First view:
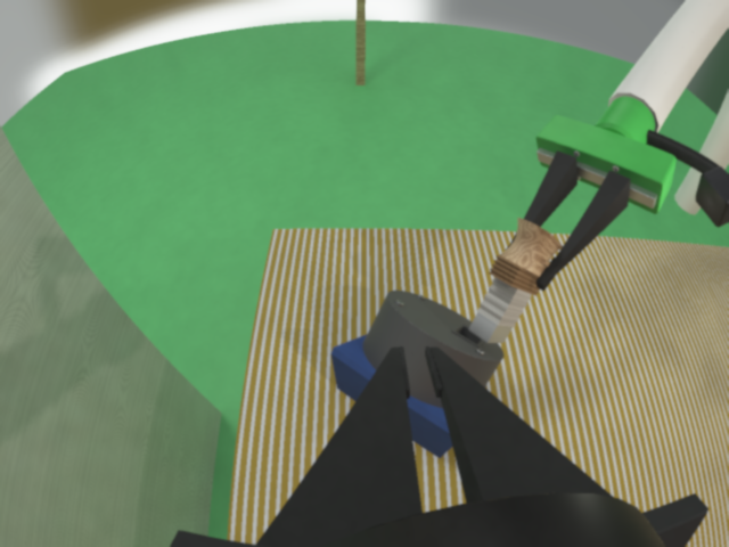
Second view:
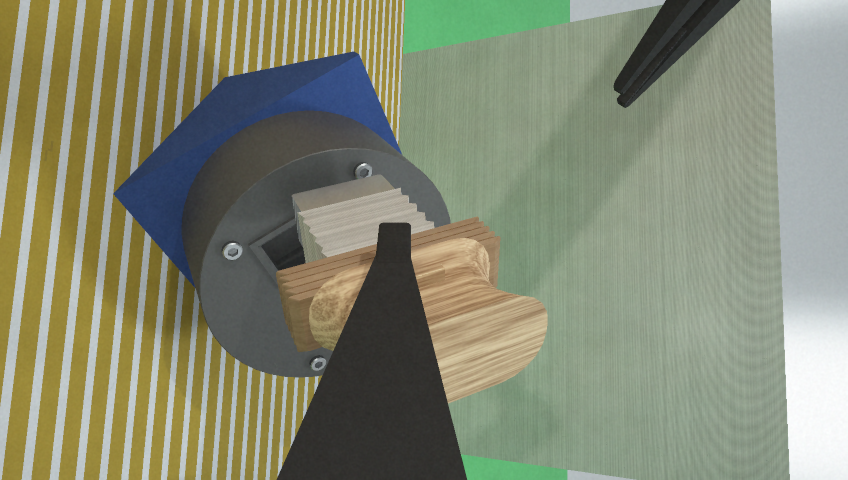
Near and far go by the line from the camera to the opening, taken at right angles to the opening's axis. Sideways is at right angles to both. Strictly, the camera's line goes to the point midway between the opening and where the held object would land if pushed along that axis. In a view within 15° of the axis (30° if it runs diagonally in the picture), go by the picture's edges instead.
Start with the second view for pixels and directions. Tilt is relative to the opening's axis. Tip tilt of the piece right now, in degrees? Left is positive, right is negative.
-2°
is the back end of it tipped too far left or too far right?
left
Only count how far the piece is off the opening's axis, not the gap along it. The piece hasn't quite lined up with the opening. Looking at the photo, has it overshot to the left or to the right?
It has overshot to the right.
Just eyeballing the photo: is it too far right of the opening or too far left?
It's too far right.
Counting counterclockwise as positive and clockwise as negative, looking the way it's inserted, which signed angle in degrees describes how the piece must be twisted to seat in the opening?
19°
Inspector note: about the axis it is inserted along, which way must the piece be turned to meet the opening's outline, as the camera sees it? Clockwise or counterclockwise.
counterclockwise
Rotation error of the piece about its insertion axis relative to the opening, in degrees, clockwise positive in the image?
+19
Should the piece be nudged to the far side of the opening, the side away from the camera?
Yes
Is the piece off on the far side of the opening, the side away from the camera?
No
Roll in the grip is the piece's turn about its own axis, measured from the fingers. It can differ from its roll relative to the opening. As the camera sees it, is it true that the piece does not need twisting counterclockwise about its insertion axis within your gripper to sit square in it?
Yes
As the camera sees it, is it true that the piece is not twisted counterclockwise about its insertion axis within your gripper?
No
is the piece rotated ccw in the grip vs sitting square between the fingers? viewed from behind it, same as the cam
yes
